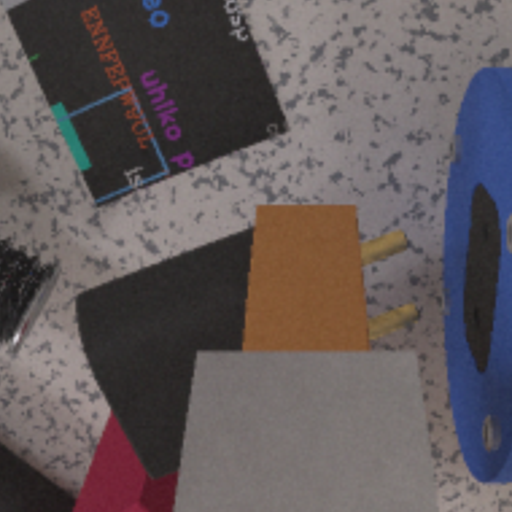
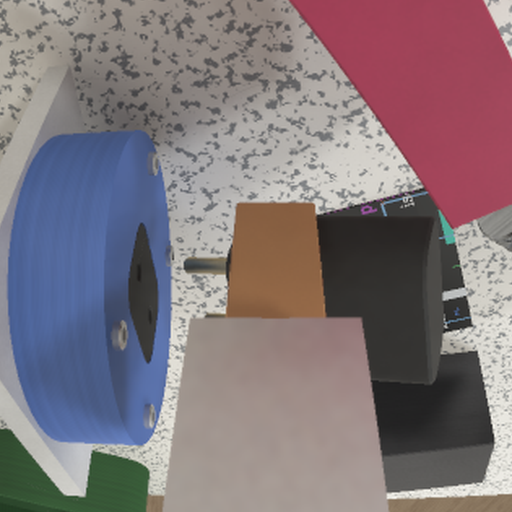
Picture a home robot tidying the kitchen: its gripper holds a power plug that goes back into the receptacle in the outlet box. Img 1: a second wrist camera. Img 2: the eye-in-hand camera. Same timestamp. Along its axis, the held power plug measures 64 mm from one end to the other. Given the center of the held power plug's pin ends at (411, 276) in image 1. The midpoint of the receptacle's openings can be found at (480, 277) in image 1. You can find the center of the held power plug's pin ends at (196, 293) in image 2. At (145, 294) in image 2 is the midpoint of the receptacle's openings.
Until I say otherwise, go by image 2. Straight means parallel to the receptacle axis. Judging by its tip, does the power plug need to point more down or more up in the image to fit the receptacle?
down
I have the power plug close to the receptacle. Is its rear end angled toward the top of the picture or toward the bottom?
Bottom
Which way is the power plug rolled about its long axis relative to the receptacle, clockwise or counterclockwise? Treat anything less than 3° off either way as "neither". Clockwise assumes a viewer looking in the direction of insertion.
clockwise
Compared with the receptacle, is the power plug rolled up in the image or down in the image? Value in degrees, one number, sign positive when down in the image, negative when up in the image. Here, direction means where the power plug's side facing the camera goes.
-13
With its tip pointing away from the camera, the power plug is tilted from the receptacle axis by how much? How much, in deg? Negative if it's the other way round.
22
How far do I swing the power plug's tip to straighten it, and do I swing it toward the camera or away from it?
22°, toward the camera
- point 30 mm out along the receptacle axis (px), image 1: (334, 276)
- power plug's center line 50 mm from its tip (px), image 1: (179, 365)
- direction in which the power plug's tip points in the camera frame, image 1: [0.93, -0.36, 0.10]
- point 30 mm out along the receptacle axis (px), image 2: (254, 294)
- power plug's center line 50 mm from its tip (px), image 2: (379, 300)
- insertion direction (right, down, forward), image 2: [-1.00, 0.00, 0.00]
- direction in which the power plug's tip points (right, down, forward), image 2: [-0.93, -0.04, 0.37]
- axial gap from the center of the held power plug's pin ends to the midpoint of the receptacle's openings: 14.2 mm
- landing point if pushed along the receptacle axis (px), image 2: (145, 293)
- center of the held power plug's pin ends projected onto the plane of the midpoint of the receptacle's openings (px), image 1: (479, 277)
